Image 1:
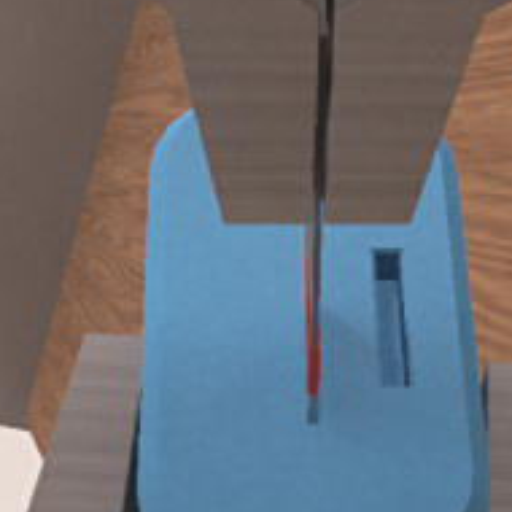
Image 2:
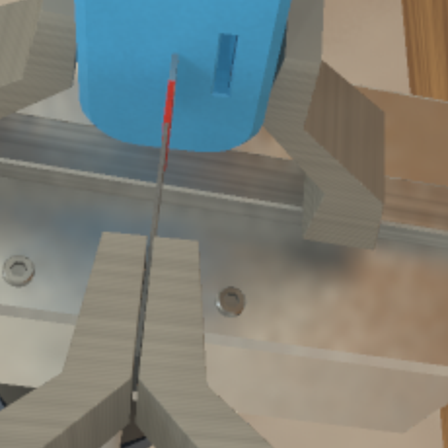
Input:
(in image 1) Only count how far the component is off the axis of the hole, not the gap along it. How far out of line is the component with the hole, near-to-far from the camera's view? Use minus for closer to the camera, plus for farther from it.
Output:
-4.3 mm
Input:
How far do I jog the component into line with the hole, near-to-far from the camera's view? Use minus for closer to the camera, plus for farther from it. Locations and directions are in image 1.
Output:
+4.3 mm
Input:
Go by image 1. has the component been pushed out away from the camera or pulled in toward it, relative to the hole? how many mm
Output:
pulled in toward the camera, 4.3 mm
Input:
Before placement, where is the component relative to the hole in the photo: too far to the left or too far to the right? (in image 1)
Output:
It's too far to the left.
